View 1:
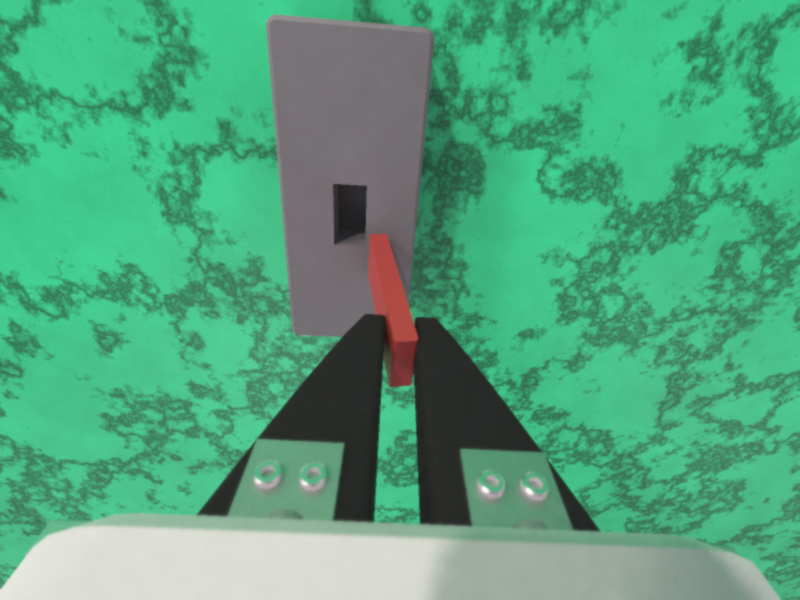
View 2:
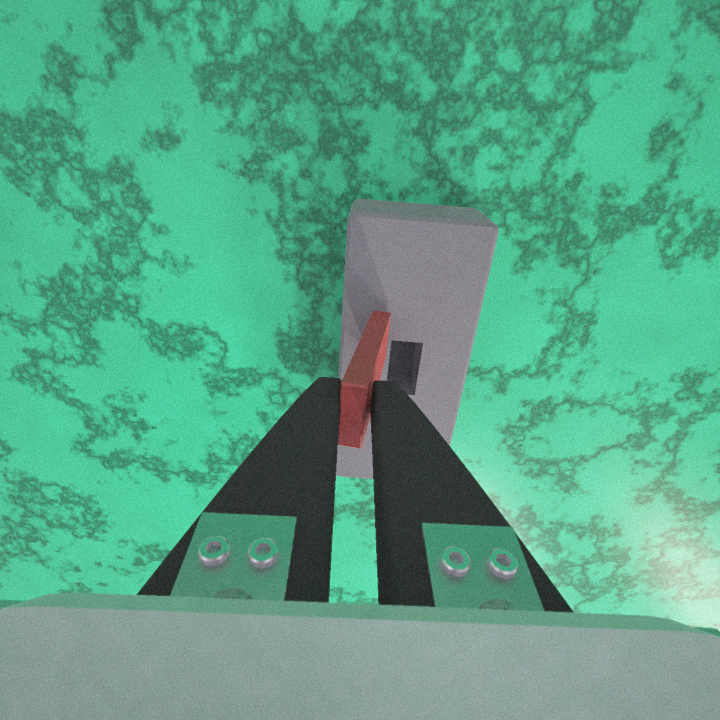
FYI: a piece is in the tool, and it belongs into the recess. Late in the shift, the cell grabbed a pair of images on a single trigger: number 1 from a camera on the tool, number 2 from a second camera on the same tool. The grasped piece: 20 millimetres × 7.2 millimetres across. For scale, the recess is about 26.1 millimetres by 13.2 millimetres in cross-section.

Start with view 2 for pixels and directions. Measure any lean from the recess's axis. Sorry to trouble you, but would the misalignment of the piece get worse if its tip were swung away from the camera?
Yes
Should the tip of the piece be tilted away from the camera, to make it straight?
No
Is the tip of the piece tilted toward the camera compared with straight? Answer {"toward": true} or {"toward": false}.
{"toward": false}
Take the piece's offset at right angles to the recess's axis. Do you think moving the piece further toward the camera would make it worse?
Yes
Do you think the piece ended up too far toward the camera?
Yes
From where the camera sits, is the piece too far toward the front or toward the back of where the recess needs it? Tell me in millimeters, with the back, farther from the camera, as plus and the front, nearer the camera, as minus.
-18 mm
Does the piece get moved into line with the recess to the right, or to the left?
right
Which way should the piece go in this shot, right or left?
It should go right.
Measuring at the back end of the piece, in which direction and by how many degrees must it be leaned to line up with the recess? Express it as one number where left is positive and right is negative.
-6.8°
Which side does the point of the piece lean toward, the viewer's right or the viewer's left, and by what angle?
The viewer's right, 6.8°
